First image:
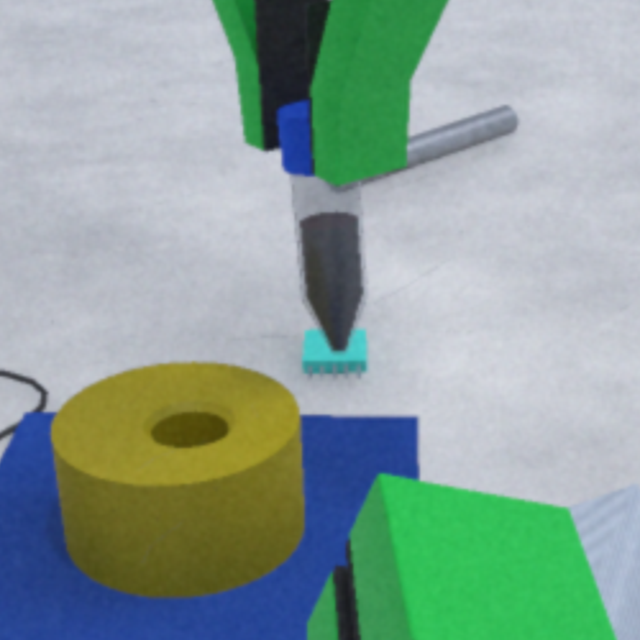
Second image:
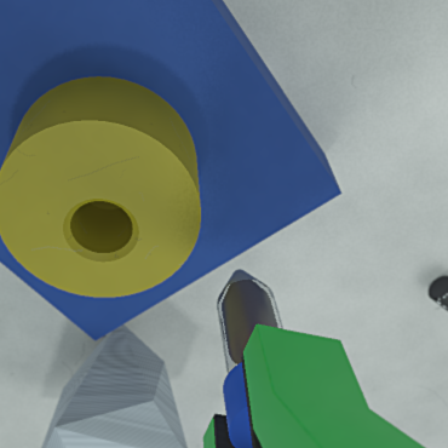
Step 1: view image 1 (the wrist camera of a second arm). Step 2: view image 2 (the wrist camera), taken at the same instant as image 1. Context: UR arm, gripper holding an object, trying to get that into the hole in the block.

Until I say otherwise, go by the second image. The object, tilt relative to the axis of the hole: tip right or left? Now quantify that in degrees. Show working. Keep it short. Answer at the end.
Tip at [239, 274]
20 mm back along its center line: [249, 322]
If it were straight, that would be at [247, 328]
The difference has a component of 2.2 px right
At about 4.36 px/mm, that's 2.2 / 4.36 = 0.5 mm
Its rear end leans asin(0.5 / 20) = 1° that way, so its tip points left
Final answer: 1 deg left

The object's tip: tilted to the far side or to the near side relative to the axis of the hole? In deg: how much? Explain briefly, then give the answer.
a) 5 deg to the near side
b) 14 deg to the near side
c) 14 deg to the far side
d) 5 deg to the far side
If it were straight, the object would be seen about 39° from end-on
It's seen about 34° from end-on
Its rear end leans 39 - 34 = 5° to the near side, so its tip points to the far side
Final answer: d

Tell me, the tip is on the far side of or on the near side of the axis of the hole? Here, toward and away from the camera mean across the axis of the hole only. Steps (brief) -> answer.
The second image: tip at [239, 274], hole at [101, 231]
The first image: tip at [339, 351], hole at [189, 423]
Let g be the gap along the axis, d the offset away from the second image's camera, and s the offset to the right in the second image
s ≈ 34.9 mm
In the second image it looks 5.4 mm out along the axis: 0.57 g + 0.81 d - 0.17 s = 5.4
In the first image it looks 12.2 mm out along the axis: 0.87 g - 0.37 d + 0.32 s = 12.2
Solving: g = 5.5 mm, d = 10.1 mm
Final answer: Far side
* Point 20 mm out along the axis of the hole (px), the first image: [181, 335]
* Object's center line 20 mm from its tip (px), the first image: [332, 262]
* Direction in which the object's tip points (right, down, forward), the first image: [0.11, 0.92, 0.38]
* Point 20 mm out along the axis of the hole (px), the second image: [94, 281]
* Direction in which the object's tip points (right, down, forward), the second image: [-0.03, -0.59, 0.81]
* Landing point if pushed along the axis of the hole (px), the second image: [237, 262]
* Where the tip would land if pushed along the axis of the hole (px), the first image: [340, 374]

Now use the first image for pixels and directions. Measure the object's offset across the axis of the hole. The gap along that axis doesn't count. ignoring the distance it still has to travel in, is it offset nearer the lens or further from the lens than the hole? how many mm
further from the lens, 17.4 mm

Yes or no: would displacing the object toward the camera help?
Yes

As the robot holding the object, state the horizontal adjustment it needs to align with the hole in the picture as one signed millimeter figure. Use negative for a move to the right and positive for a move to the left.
+31.9 mm

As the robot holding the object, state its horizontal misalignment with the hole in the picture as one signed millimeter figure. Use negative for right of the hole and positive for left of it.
-31.9 mm
